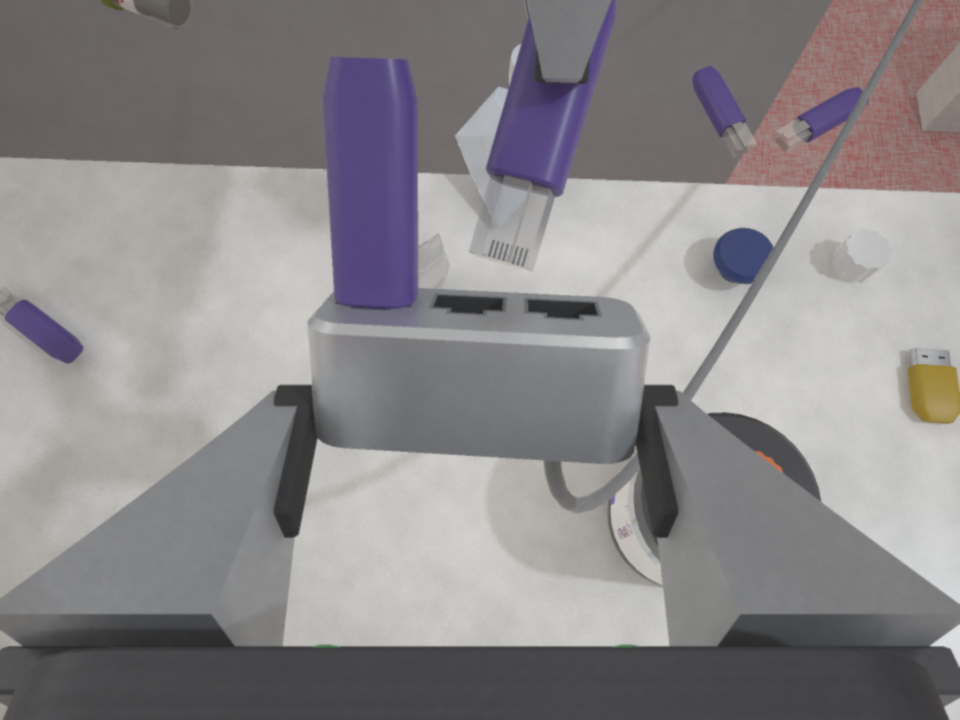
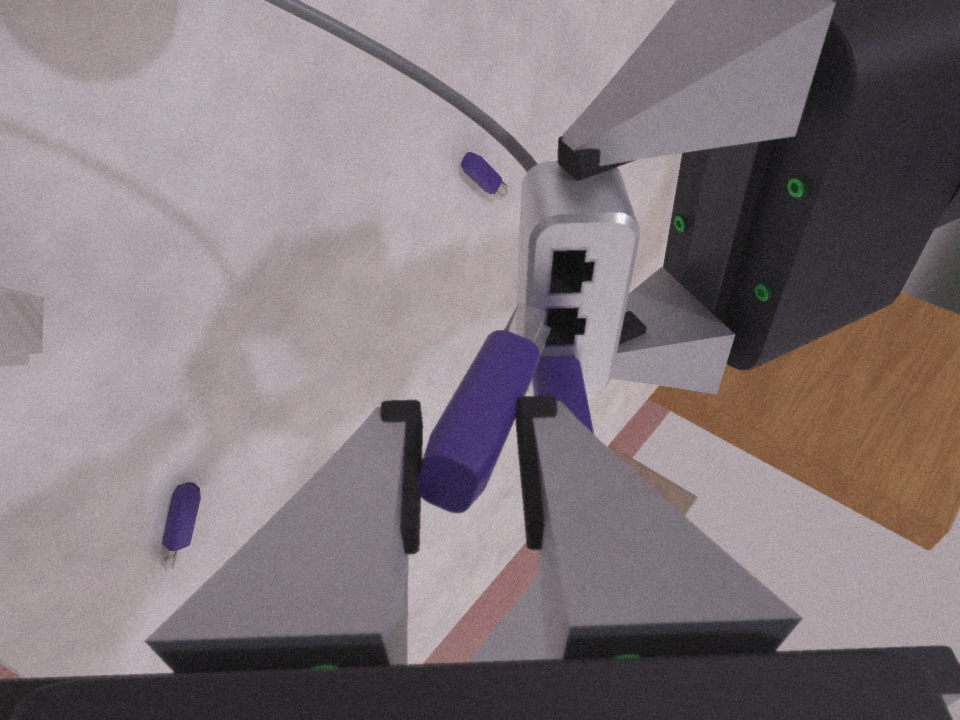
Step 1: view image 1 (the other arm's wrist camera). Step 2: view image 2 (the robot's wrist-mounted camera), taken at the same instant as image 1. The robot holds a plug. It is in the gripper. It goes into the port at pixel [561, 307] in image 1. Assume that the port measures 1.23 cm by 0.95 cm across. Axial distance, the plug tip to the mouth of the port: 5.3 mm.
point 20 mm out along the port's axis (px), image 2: (579, 334)
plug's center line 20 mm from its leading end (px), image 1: (531, 158)
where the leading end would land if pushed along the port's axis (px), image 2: (523, 311)
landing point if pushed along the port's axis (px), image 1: (499, 288)

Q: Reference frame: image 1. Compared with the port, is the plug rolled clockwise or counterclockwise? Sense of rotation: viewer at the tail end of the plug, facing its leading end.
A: clockwise
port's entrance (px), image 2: (567, 272)

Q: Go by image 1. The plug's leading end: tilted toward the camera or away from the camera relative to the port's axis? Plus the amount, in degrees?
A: 20° toward
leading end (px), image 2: (525, 327)

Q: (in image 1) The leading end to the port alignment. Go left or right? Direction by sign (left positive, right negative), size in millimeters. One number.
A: -12
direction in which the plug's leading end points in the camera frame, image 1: [-0.28, 0.96, 0.09]
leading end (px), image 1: (501, 262)

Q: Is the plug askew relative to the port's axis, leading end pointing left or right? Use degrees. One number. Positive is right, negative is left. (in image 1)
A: -13

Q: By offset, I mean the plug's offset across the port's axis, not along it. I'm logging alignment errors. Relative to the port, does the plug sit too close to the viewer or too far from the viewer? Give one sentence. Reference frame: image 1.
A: It sits too far from the viewer.

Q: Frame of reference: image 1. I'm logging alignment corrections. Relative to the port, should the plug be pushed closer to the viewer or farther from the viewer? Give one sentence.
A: It should be pushed closer to the viewer.
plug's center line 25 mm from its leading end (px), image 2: (495, 386)
